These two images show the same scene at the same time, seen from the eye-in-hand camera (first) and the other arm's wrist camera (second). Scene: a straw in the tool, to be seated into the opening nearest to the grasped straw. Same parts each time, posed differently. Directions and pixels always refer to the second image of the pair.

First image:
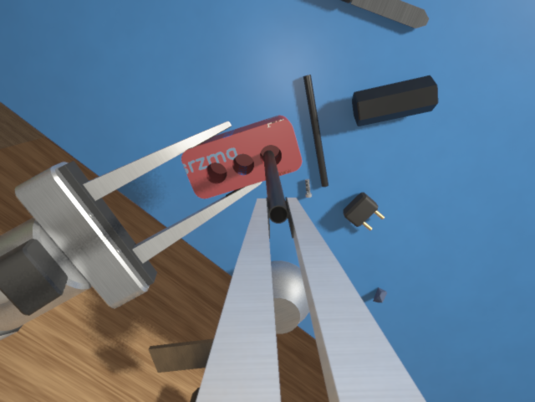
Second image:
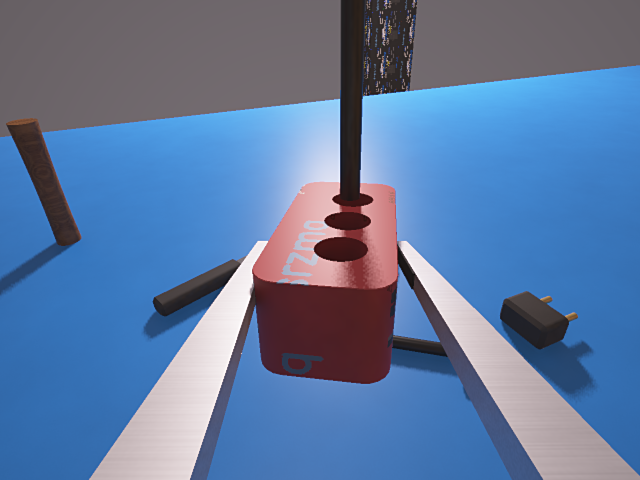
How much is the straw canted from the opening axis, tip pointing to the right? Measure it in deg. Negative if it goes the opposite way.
0

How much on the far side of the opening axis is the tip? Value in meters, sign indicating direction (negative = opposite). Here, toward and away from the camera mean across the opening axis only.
-0.0013

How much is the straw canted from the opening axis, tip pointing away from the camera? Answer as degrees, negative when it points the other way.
0
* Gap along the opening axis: 0.0013 m

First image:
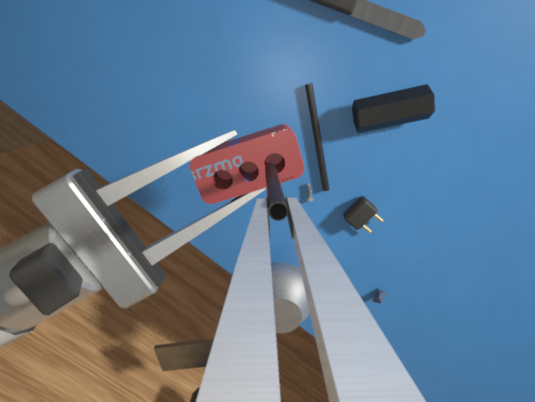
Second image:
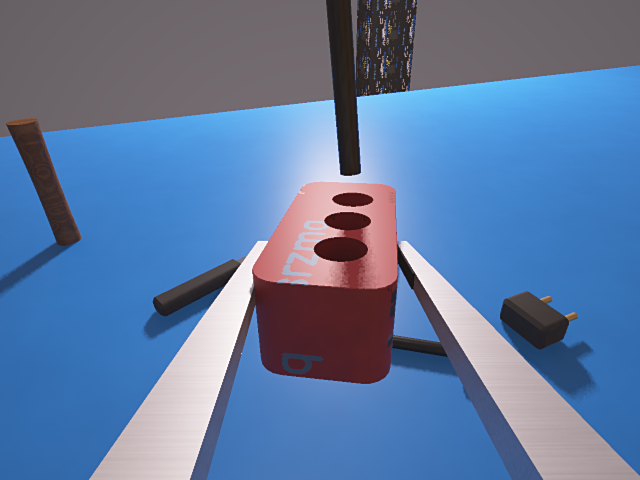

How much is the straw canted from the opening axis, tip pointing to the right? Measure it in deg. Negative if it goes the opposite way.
5

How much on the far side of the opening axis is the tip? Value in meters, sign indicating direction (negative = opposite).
-0.0040

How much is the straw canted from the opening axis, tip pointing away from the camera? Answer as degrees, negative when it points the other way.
-2
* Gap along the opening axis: 0.0121 m

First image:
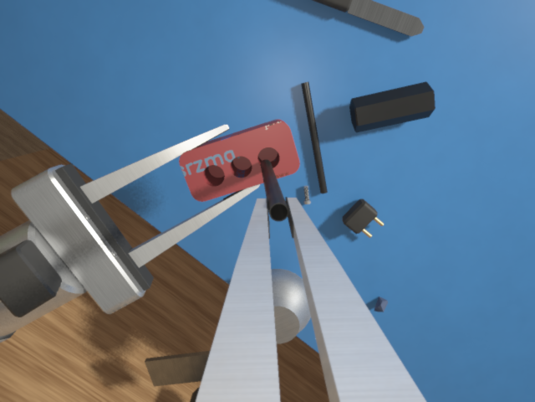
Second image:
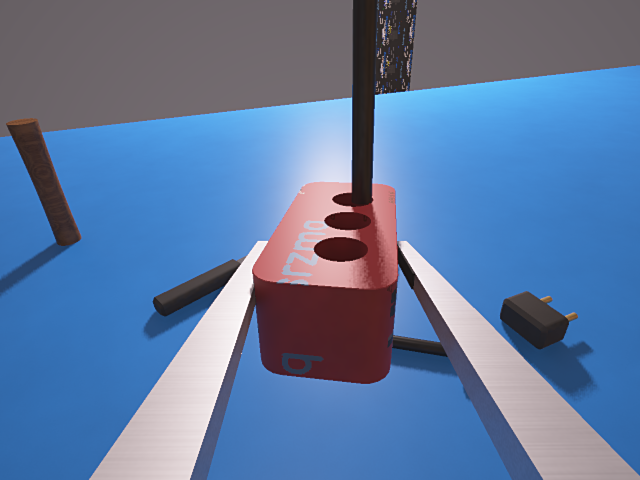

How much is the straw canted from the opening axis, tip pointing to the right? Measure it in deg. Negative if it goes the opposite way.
1

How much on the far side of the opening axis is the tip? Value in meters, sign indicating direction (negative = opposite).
-0.0037

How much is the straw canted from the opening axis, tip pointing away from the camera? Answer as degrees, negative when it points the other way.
-2
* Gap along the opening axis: 0.0006 m

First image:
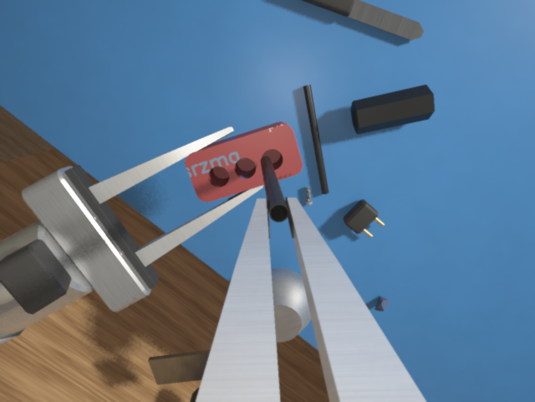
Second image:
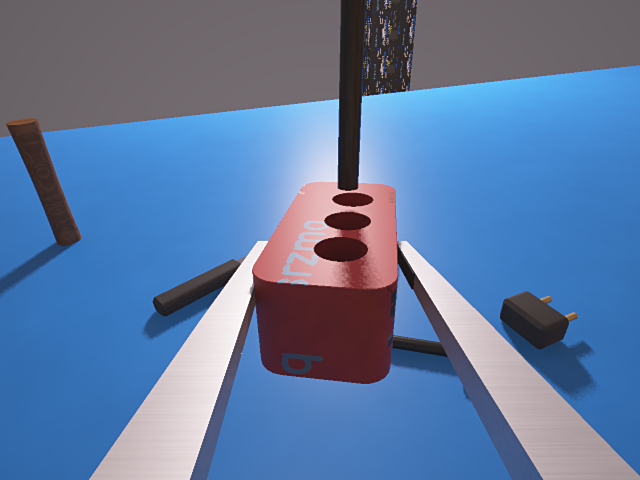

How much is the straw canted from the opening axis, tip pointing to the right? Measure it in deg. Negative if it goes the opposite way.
-1

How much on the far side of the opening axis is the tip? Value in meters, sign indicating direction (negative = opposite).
-0.0048

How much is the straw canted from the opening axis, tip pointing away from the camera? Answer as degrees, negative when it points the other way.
-1
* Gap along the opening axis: 0.0065 m
